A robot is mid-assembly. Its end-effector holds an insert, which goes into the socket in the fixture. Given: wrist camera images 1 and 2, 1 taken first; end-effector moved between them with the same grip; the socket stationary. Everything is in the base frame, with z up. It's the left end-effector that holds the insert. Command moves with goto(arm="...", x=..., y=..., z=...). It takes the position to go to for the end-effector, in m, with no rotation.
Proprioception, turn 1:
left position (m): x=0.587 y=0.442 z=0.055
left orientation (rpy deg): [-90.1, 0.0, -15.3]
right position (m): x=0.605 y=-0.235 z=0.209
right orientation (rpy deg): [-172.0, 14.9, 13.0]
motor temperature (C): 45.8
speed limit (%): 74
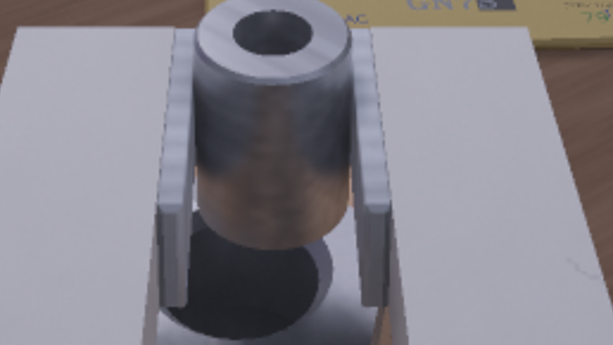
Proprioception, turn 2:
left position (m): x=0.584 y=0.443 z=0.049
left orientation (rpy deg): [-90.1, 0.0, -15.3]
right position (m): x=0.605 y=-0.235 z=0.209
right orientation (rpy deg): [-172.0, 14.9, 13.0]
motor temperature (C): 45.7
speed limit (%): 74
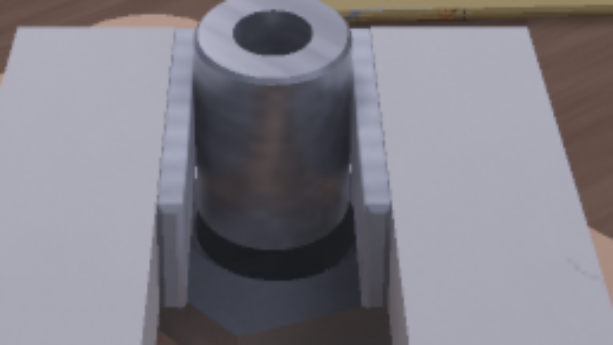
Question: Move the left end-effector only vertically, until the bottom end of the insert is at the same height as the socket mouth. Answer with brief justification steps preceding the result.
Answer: Now at x=0.584 y=0.443 z=0.049
Move by x=0.000 y=0.000 z=-0.001
x: 0.584 + 0.000 = 0.584
y: 0.443 + 0.000 = 0.443
z: 0.049 - 0.001 = 0.048
Final answer: goto(arm="left", x=0.584, y=0.443, z=0.048)

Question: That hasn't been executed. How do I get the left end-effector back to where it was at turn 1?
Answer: goto(arm="left", x=0.587, y=0.442, z=0.055)
